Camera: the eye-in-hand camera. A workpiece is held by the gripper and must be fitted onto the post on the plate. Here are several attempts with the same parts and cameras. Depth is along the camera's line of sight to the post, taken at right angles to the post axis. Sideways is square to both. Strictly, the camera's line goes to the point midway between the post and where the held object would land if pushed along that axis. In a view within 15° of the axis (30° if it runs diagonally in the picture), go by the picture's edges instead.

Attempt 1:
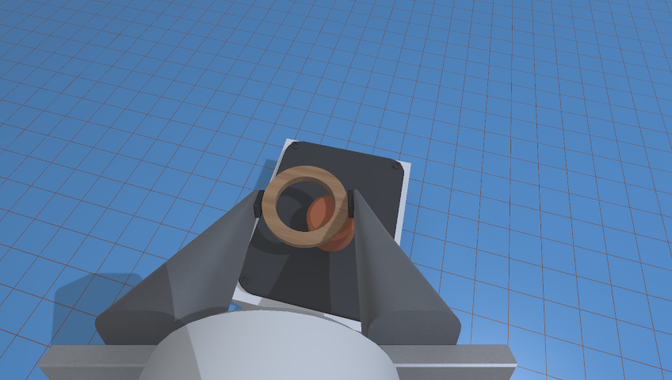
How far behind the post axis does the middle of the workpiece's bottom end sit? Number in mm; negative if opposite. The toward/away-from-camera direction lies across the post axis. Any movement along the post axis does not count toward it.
3.2
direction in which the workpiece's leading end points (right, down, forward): [-0.09, 0.43, 0.90]

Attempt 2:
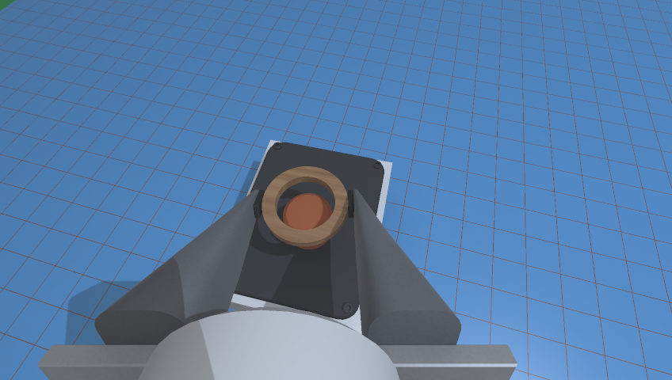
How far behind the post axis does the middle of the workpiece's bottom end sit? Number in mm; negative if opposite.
0.0
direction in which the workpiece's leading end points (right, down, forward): [0.00, 0.50, 0.87]

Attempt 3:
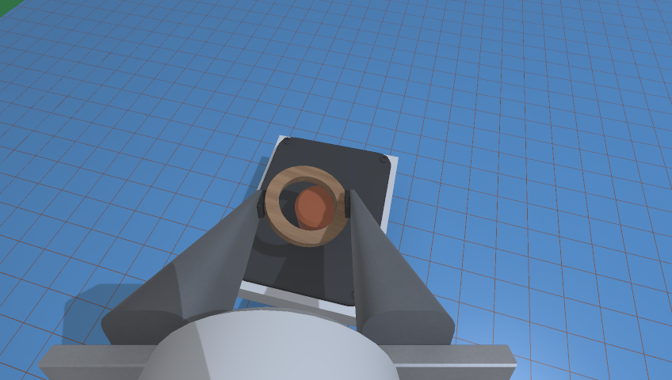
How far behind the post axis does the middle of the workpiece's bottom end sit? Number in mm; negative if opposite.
-6.0
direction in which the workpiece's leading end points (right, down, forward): [-0.31, 0.46, 0.83]

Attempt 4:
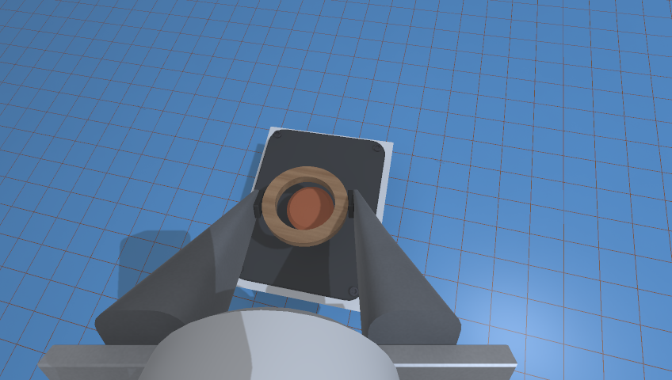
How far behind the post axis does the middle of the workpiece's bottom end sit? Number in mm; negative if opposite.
-3.3
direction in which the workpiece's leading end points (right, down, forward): [0.00, 0.50, 0.87]

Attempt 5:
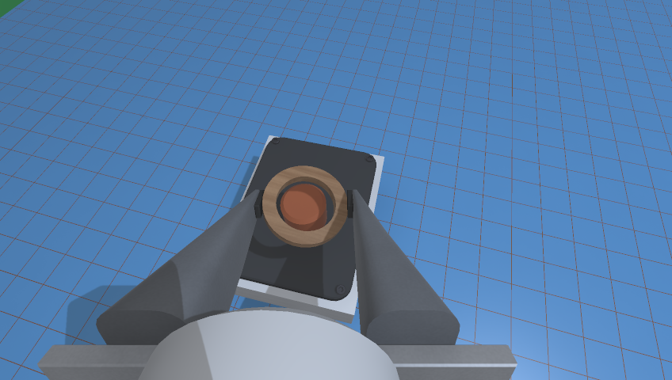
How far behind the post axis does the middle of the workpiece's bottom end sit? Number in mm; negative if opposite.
-10.9
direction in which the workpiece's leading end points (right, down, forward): [-0.20, 0.45, 0.87]
